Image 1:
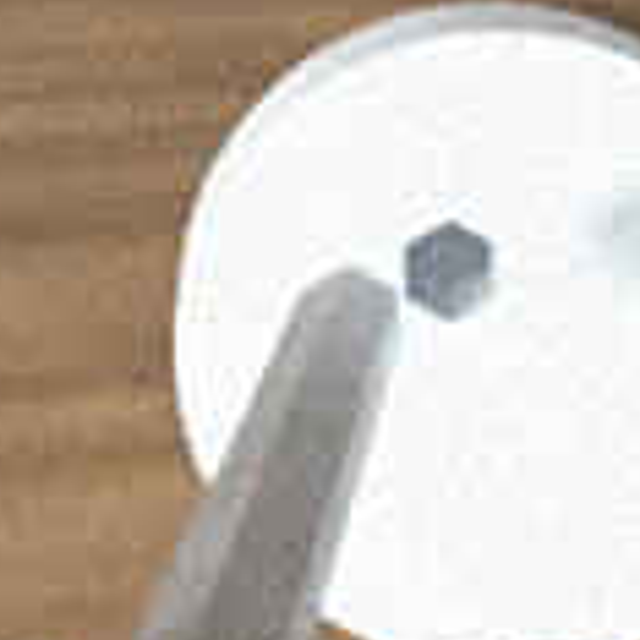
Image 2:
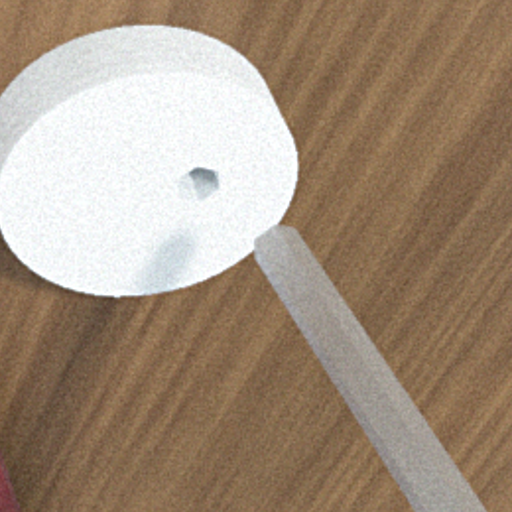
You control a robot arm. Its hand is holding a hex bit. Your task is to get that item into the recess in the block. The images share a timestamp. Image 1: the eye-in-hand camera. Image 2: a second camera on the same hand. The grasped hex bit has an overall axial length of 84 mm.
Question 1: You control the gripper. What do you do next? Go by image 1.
Swing the hex bit's back end 6° right and 4° away from the camera, pivoting on its leading end. Move the hex bit 5.7 mm right and 2.9 mm away from the camera. Then push it straight in.
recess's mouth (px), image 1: [451, 271]
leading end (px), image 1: [351, 315]
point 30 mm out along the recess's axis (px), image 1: [484, 439]
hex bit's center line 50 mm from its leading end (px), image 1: [238, 610]
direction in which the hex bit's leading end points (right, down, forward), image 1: [0.19, -0.02, 0.98]
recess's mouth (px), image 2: [198, 184]
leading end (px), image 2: [273, 241]
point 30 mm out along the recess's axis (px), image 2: [268, 356]
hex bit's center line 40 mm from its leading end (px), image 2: [432, 484]
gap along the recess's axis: 16.4 mm
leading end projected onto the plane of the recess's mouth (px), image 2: [234, 153]
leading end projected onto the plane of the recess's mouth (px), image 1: [344, 235]
